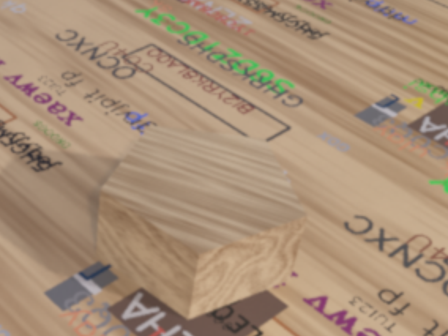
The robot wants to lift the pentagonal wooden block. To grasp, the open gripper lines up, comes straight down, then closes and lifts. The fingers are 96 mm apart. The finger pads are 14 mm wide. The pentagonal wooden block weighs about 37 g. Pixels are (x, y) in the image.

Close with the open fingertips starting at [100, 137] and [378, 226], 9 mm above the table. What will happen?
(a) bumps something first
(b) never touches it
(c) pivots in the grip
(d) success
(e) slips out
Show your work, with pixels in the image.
Way in: clear.
The fingers overlap it by 18 mm from their tips.
They meet a corner or a slope.
That's too steep for friction to hold.
Answer: e
